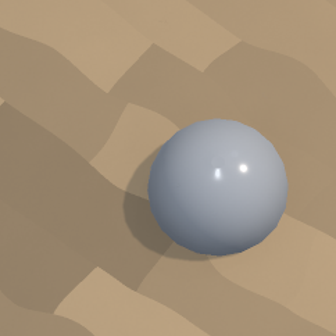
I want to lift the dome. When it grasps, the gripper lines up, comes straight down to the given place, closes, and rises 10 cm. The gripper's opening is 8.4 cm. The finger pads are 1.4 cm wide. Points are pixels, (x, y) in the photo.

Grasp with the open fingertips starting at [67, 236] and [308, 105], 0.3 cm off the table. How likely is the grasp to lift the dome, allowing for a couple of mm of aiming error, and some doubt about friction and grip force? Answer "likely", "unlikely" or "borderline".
likely
